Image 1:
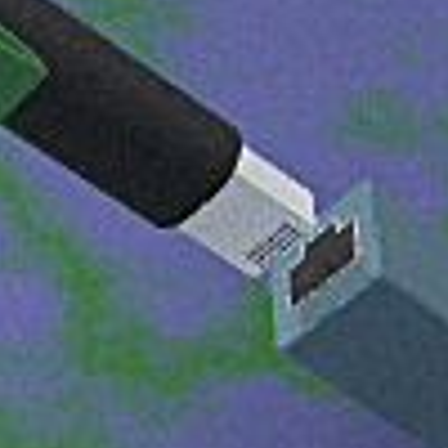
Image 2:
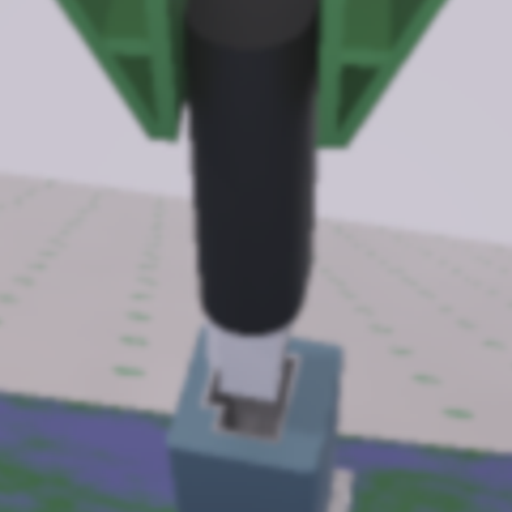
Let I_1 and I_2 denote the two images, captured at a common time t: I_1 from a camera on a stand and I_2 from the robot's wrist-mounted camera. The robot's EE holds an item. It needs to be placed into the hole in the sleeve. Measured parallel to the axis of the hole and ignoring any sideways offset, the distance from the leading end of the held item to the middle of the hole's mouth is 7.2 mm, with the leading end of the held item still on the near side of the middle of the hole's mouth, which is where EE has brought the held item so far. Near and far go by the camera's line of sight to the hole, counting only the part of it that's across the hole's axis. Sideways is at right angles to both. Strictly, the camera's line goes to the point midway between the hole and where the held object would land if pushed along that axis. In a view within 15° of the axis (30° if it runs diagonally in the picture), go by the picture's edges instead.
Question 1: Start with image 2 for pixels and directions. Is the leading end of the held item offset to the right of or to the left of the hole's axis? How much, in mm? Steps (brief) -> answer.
Tip at (257, 358), hole at (257, 393)
Gap along the axis ≈ 7.2 mm
Pushed straight in, it lands at (258, 391)
Its miss has a component of 1.0 px to the right
Scale that way ≈ 8.03 px/mm
Offset = 1.0 / 8.03 = 0.1 mm
Answer: 0.1 mm right

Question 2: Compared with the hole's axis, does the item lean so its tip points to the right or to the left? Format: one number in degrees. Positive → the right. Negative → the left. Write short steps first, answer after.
Tip at (257, 358)
50 mm back along its center line: (255, 34)
If it were straight, that would be at (254, 32)
The difference has a component of 1.2 px to the right
At about 11.11 px/mm, that's 1.2 / 11.11 = 0.1 mm
Its tail end leans asin(0.1 / 50) = 0° that way
Answer: 0

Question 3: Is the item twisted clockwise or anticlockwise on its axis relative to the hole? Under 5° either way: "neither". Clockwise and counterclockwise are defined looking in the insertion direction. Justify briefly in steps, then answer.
Across its tip, its midline runs from (221, 352) to (293, 363)
Matched to the hole, that would run from (222, 351) to (293, 364)
So it's rolled about 1° anticlockwise
Answer: neither
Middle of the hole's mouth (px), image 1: (322, 264)
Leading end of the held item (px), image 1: (284, 236)
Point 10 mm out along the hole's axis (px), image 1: (267, 226)
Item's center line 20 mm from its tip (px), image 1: (170, 159)
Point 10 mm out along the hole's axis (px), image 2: (256, 345)
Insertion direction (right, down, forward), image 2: [-0.03, 0.62, 0.78]
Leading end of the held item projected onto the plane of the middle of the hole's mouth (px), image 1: (323, 263)
